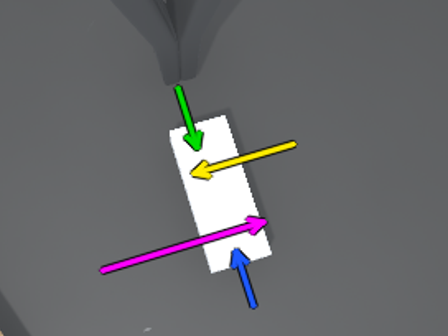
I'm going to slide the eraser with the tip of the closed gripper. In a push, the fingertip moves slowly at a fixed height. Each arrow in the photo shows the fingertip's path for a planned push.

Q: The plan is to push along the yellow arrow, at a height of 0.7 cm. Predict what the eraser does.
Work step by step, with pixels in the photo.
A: The push goes from (293, 144) to (194, 173).
In the photo, it goes mostly left.
The center of mass is at (218, 194).
The push's line passes above the center of mass.
Pushing left, above the center of mass, turns it counterclockwise.
Answer: It slides, and turns counterclockwise by about 30° (seen from above).
